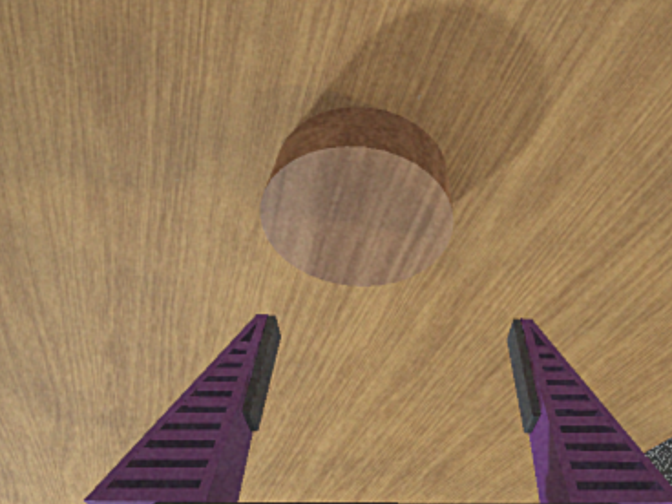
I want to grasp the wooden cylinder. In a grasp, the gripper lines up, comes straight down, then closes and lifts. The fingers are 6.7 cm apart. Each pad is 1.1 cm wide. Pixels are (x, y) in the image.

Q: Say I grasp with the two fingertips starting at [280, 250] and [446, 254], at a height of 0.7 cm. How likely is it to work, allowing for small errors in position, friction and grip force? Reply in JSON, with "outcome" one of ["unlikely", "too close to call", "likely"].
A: {"outcome": "unlikely"}
